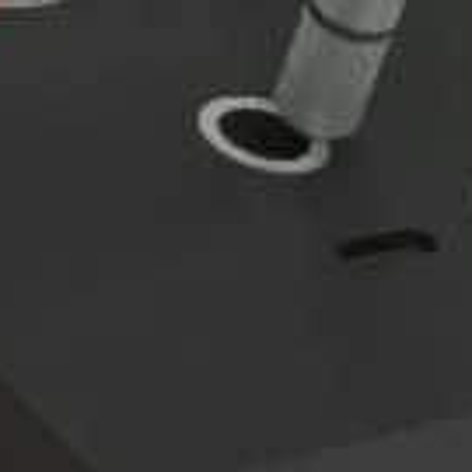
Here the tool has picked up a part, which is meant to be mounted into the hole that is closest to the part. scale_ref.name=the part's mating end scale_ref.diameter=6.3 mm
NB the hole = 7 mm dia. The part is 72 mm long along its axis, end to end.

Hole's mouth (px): (264, 134)
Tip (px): (312, 120)
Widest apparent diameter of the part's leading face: 61 px
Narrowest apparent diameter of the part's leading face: 34 px
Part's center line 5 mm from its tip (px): (332, 63)
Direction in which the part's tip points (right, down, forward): [-0.29, 0.65, 0.70]
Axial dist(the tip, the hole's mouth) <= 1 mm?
Yes
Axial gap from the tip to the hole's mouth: 0.3 mm
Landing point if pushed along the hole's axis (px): (310, 125)
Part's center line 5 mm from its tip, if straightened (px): (330, 60)
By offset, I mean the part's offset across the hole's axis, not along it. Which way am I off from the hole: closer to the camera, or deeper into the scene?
Deeper into the scene.
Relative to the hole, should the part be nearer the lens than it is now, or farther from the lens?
Nearer
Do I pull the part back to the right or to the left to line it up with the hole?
left
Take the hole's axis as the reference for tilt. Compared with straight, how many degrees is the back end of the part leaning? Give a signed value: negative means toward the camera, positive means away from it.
-4°
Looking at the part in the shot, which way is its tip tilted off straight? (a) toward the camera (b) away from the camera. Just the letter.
b
